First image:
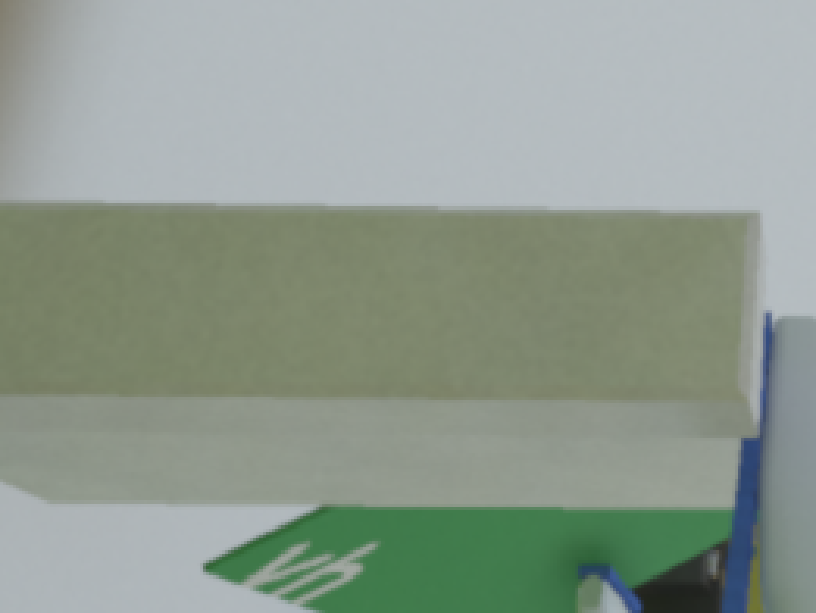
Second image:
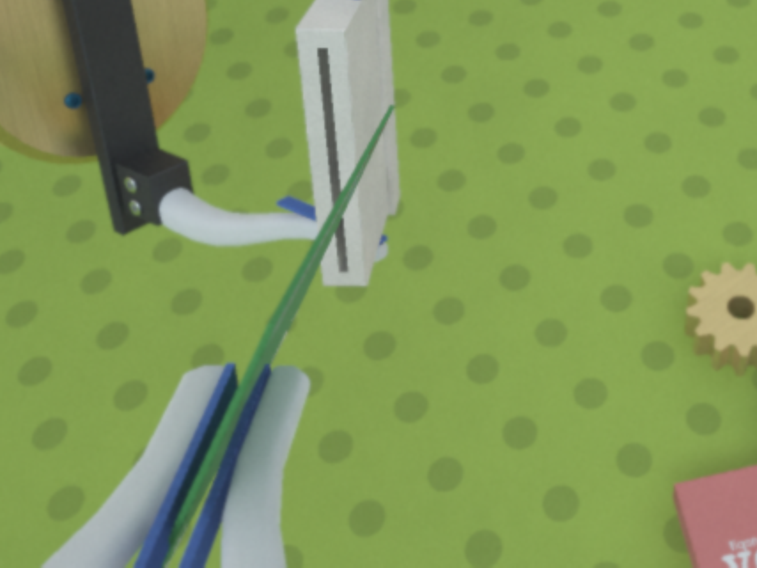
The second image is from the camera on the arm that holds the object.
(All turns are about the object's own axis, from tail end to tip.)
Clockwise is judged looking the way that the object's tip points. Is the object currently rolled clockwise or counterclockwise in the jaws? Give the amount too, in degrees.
clockwise, 26°

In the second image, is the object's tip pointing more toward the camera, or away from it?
away

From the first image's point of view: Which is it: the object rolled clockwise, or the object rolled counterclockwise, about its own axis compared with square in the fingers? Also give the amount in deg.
counterclockwise, 26°

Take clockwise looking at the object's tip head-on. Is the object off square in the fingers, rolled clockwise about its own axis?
no

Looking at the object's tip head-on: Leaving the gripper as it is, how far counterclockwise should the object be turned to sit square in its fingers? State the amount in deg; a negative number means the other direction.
-26
